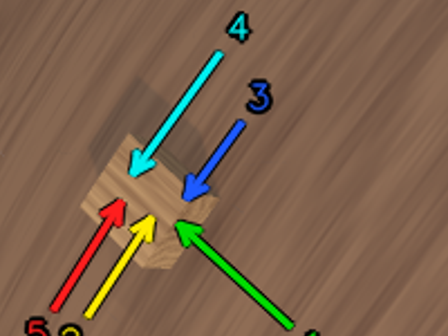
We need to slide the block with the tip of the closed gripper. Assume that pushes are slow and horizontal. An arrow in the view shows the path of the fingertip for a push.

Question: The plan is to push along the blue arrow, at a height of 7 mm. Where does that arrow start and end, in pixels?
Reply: From [241, 123] to [187, 196]

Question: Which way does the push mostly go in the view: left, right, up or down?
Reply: down

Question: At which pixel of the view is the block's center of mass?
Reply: [149, 201]

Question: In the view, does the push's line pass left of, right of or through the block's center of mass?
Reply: Right of it

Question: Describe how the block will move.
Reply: It slides, and turns clockwise by about 25° (seen from above).
